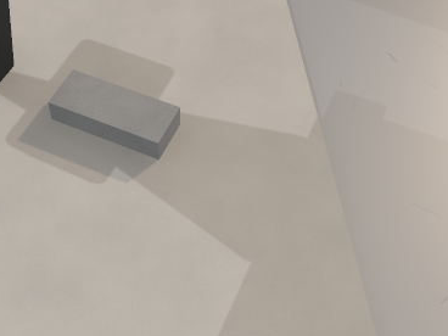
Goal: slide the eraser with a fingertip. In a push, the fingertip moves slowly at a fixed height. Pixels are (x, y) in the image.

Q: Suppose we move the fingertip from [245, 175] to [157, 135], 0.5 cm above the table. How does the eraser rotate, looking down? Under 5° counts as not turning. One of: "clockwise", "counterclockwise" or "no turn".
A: no turn
